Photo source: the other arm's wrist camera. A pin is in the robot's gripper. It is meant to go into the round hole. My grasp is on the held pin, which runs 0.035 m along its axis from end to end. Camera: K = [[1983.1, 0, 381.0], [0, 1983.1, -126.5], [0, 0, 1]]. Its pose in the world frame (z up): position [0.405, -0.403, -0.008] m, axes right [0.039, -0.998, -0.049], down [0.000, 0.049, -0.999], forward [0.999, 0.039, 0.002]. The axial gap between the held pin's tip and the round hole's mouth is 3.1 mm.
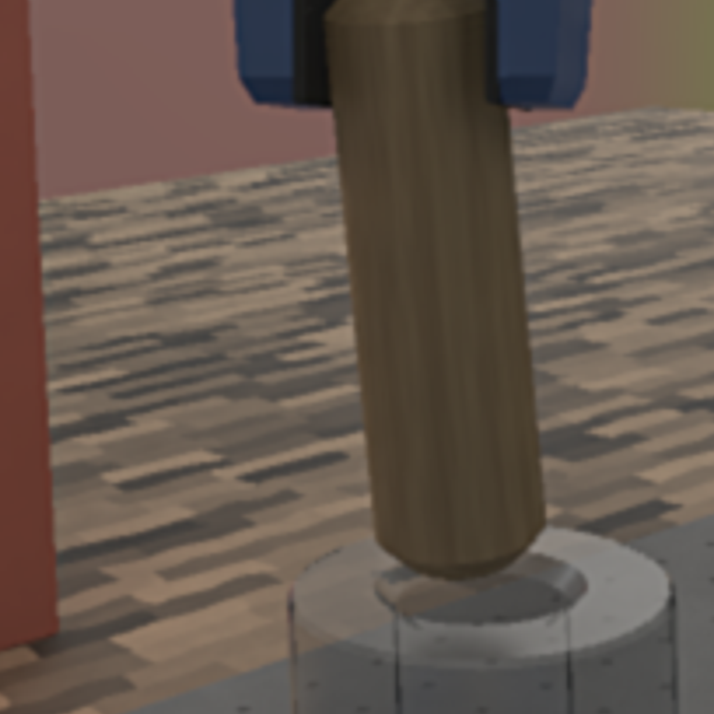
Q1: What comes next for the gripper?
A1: Tilt the pin's tail end 4° right and 5° away from the camera, pivoting on its leading end. Shift the pin 1.0 mm right and 3.4 mm away from the camera. Then push it straight in.

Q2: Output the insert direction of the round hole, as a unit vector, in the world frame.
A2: [0.00, 0.02, -1.00]

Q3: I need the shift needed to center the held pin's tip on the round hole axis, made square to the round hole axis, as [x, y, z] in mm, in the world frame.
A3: [3.4, -1.0, 0.0]

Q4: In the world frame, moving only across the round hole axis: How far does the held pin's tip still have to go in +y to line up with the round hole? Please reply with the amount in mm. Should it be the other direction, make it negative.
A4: -1.0

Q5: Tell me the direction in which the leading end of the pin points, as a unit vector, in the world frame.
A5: [0.08, -0.04, -1.00]

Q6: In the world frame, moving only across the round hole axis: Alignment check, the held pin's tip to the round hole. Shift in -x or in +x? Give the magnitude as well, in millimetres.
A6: 3.4 mm +x

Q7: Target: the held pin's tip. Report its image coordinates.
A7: [462, 554]

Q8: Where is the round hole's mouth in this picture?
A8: [480, 584]

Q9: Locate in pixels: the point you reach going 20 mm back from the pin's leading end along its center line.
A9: [432, 233]

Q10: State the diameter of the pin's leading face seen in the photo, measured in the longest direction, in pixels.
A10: 114

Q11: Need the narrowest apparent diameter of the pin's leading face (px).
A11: 48

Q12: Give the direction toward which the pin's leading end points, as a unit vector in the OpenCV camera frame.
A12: [0.09, 0.99, 0.08]

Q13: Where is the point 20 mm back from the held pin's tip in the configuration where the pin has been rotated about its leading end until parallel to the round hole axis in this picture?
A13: [452, 226]

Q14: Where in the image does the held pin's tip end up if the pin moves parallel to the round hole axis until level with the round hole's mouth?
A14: [464, 605]

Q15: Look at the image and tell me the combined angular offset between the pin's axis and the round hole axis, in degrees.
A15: 6
